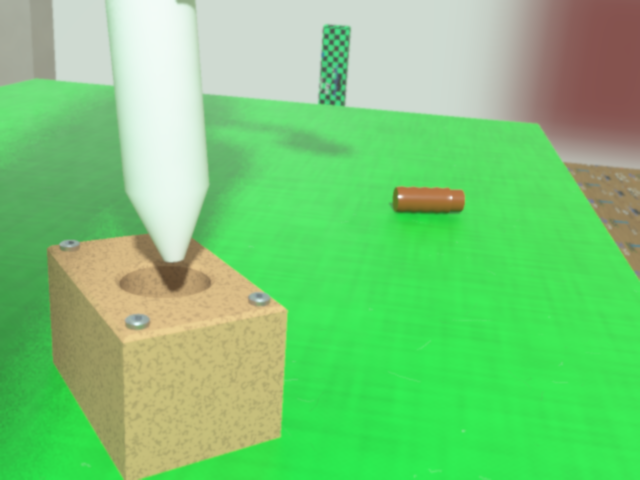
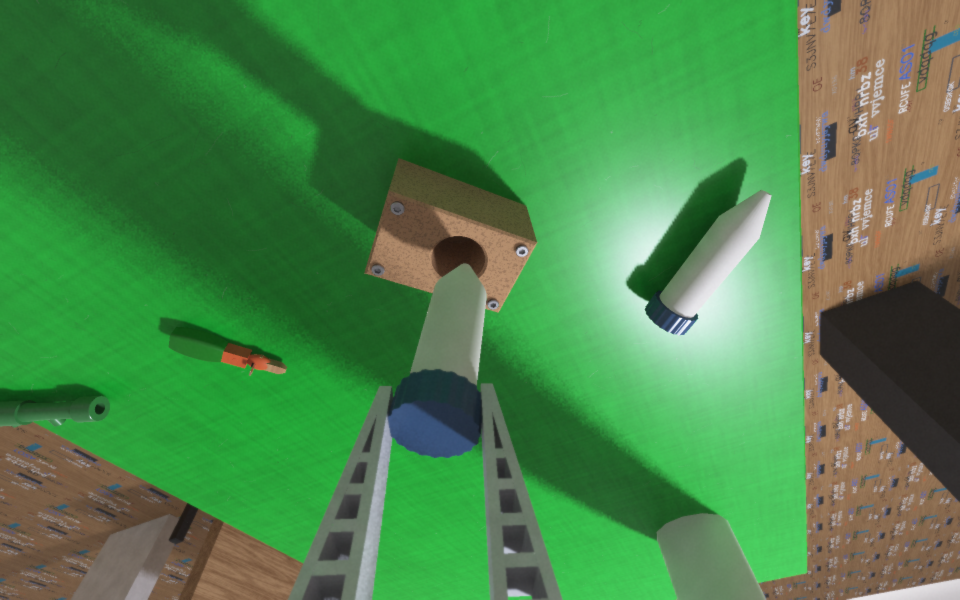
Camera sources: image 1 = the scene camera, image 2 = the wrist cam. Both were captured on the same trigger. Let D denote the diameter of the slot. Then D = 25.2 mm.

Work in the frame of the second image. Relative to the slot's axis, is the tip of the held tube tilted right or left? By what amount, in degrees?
Right, 7.1 degrees
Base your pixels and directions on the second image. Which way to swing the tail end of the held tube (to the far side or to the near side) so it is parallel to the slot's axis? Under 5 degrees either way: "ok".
ok
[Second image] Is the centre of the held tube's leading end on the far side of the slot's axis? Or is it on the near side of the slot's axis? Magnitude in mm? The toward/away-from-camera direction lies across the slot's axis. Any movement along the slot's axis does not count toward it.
Near side, 0.1 mm
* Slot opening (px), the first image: [165, 278]
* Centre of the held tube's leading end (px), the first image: [173, 258]
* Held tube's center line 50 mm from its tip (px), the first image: [157, 72]
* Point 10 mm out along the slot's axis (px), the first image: [165, 244]
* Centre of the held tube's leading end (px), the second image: [465, 268]
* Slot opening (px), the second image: [458, 261]
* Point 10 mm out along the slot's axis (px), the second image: [458, 273]
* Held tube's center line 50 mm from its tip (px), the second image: [450, 344]
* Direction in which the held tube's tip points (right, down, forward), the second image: [0.08, -0.61, 0.79]
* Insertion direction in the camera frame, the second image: [-0.04, -0.61, 0.79]
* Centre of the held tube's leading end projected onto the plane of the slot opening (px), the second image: [464, 260]
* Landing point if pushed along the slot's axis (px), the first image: [173, 281]
